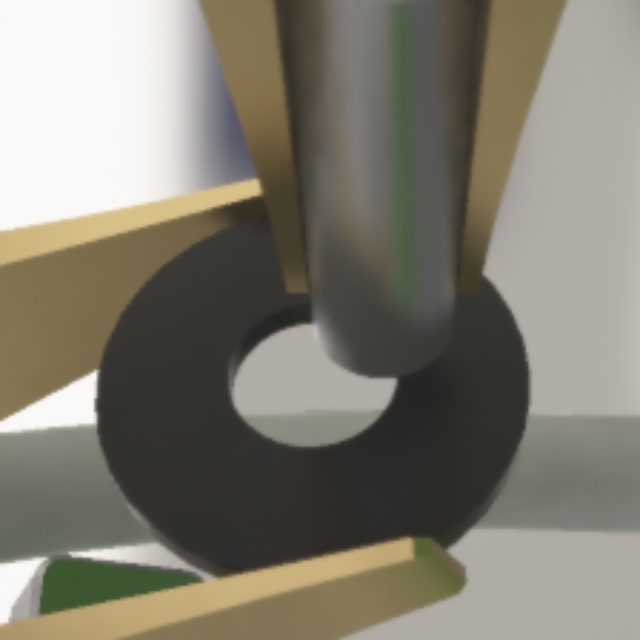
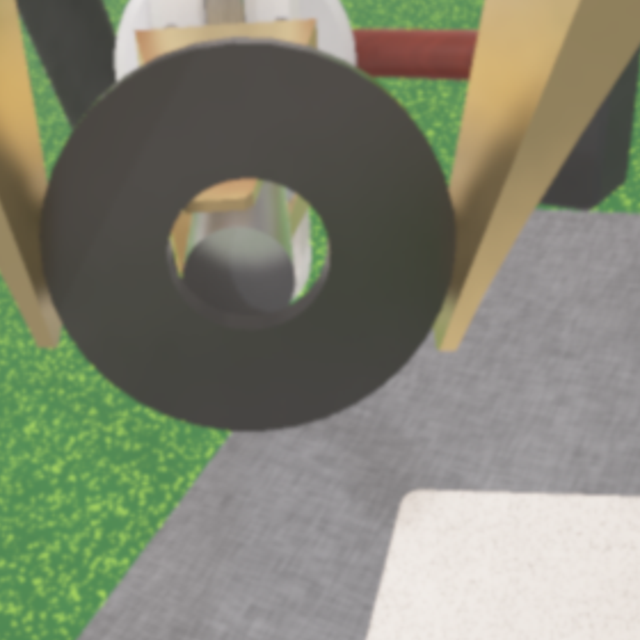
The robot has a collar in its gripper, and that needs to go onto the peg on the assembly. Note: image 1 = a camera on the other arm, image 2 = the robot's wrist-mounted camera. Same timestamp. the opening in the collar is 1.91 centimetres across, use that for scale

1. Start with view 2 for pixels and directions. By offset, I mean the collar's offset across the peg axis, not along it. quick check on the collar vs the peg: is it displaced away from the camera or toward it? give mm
toward the camera, 8.1 mm
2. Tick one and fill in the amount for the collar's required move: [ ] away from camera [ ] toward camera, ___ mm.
Away from camera, 8.1 mm
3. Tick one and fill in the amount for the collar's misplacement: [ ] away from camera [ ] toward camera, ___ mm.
Toward camera, 8.1 mm
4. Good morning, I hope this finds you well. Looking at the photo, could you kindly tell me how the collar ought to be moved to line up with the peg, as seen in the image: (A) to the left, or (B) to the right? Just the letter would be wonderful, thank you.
A
